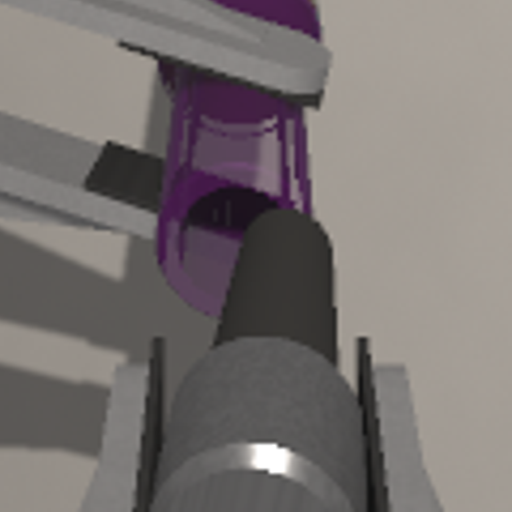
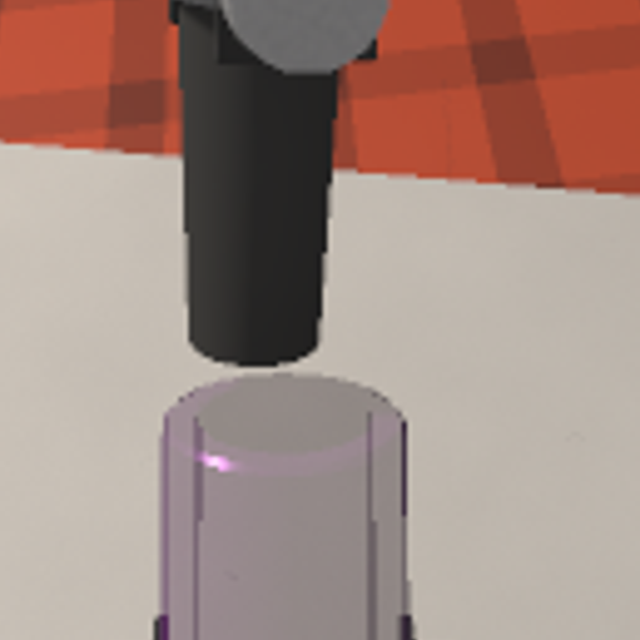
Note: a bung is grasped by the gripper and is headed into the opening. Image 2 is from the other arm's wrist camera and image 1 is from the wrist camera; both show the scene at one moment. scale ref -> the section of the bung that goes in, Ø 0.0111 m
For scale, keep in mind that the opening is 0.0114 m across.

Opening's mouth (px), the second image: (284, 416)
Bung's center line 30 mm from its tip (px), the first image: (261, 488)
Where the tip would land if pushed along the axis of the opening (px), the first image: (285, 234)
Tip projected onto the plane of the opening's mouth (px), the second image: (254, 388)
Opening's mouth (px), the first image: (235, 243)
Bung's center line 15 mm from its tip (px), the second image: (258, 112)
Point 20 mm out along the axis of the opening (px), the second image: (284, 95)
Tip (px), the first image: (286, 254)
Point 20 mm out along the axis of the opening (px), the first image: (231, 380)

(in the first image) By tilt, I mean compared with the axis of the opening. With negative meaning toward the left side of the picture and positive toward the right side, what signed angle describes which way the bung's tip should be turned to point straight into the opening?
-5°

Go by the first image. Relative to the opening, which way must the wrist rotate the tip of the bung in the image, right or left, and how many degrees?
Left, 5 degrees

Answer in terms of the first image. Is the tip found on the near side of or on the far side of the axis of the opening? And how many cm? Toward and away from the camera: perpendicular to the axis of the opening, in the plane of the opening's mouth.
Near side, 0.08 cm
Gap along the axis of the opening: 0.33 cm
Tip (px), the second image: (254, 337)

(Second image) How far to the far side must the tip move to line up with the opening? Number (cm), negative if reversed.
-0.47

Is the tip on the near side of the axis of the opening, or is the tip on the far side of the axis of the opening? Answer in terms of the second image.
Far side
